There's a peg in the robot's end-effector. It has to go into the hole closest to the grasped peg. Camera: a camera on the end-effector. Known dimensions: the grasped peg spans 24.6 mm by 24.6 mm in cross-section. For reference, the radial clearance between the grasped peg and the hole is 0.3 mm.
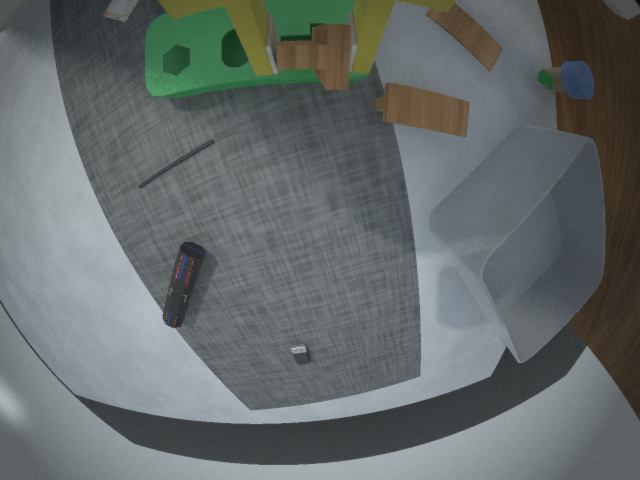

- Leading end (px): (303, 48)
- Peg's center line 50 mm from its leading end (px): (311, 55)
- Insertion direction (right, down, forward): [-0.02, -0.45, 0.89]
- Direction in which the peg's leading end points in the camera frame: [-0.07, -0.74, 0.67]
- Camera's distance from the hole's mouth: 16.0 cm
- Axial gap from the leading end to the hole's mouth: 8 mm
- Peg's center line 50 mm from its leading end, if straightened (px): (304, 10)
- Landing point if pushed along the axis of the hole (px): (303, 51)

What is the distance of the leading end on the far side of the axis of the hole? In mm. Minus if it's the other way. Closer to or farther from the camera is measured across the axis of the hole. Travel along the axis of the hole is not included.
-7

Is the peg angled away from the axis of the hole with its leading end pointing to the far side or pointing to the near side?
Far side

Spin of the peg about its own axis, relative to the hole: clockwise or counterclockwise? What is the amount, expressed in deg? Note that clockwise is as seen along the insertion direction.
0°

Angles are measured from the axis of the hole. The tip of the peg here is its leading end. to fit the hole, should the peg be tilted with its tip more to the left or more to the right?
right

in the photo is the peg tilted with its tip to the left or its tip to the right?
left

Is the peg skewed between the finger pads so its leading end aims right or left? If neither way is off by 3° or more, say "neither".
Left
